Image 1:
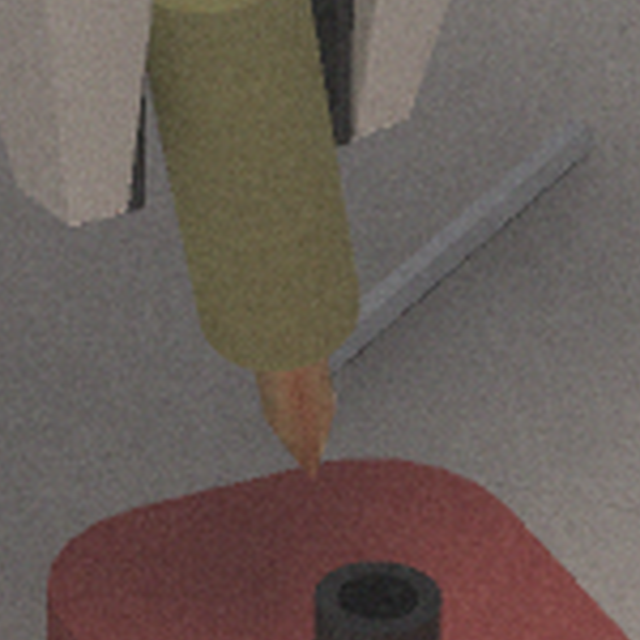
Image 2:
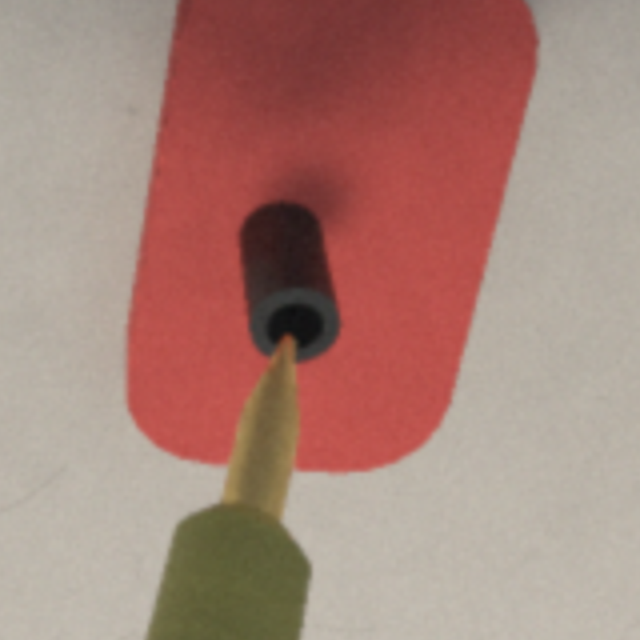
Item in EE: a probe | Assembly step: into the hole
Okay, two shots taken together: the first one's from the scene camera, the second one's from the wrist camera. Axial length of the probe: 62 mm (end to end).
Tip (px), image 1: (311, 472)
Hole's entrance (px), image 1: (378, 597)
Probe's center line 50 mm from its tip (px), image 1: (229, 43)
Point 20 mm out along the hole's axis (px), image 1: (386, 378)
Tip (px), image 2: (288, 338)
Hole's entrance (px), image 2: (295, 326)
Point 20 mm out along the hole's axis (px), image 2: (322, 493)
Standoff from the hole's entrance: 8.5 mm
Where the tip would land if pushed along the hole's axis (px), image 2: (278, 276)
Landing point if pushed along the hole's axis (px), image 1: (309, 563)
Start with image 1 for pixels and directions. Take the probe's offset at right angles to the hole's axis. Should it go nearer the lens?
Yes
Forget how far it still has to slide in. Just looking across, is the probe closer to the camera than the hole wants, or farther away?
farther away
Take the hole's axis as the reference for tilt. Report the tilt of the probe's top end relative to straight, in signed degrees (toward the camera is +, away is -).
+19.9°
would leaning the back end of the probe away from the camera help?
yes
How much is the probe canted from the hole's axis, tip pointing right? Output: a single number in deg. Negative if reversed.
7.3
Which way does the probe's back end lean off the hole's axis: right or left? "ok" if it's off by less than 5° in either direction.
Left
